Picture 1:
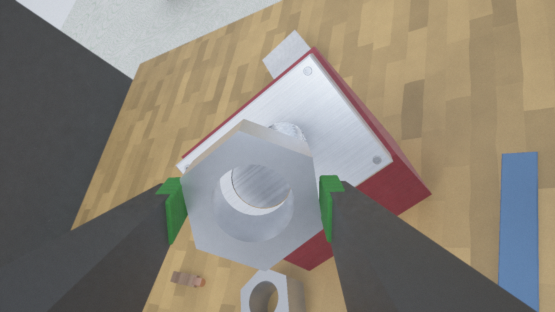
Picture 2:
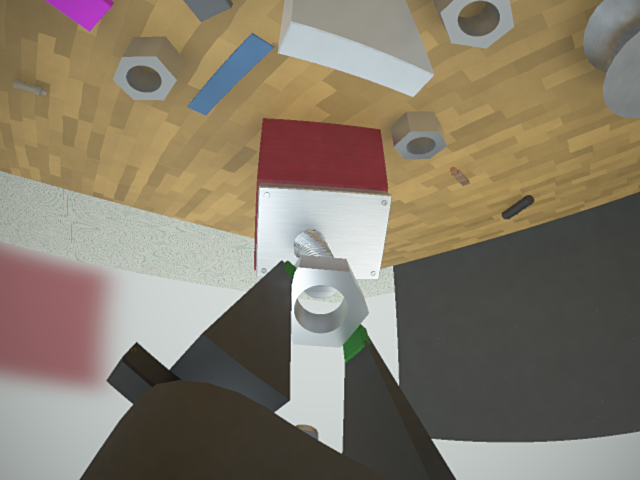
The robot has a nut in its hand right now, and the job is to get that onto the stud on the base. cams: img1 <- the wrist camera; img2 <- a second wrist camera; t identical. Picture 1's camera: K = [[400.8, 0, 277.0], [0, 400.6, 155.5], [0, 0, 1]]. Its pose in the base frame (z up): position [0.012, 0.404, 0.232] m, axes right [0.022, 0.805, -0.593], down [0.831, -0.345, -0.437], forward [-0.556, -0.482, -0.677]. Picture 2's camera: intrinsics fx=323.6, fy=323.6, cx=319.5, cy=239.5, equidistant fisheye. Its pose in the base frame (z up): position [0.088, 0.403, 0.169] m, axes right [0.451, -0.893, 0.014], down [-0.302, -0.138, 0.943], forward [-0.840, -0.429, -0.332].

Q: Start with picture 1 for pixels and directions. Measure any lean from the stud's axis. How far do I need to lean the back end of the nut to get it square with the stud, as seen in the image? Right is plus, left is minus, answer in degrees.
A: -10°

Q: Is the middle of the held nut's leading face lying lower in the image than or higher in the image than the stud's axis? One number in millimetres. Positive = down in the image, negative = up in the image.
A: -2.5

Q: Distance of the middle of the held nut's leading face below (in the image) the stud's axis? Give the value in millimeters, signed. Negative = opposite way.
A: -2.5
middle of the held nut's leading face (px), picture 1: [255, 182]
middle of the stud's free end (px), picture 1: [261, 180]
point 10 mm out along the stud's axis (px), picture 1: [255, 189]
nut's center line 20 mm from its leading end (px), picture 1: [252, 203]
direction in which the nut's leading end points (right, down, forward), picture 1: [-0.01, -0.25, 0.97]
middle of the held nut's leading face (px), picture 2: [320, 292]
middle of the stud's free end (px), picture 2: [321, 281]
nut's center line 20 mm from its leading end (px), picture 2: [320, 309]
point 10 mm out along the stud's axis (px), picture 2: [324, 290]
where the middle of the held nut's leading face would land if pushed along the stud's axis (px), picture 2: [318, 284]
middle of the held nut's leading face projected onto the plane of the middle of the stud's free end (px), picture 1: [261, 173]
